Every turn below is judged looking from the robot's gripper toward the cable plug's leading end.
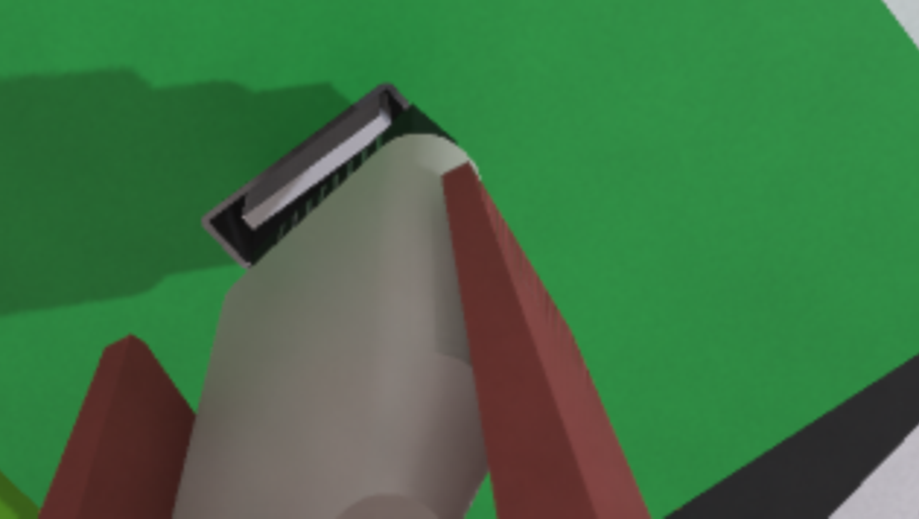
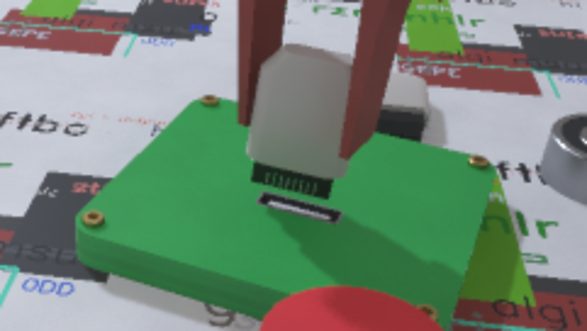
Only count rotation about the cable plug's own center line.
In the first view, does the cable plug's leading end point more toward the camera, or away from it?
away
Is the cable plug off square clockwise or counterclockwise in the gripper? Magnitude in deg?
18° counterclockwise
